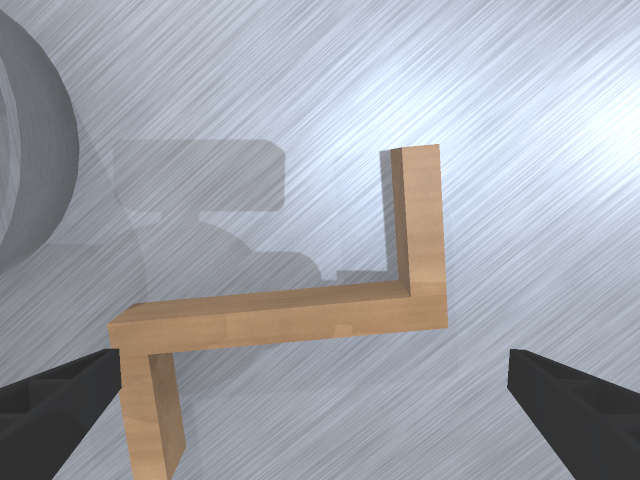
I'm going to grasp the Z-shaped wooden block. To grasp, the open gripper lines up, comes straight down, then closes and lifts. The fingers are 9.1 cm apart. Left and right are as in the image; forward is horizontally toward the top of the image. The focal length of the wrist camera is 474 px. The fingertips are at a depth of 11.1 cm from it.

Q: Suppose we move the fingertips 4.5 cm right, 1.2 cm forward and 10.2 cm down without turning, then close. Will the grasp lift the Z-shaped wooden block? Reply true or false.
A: true

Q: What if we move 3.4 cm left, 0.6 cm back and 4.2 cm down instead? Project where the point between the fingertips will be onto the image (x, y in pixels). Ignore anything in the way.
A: (211, 329)
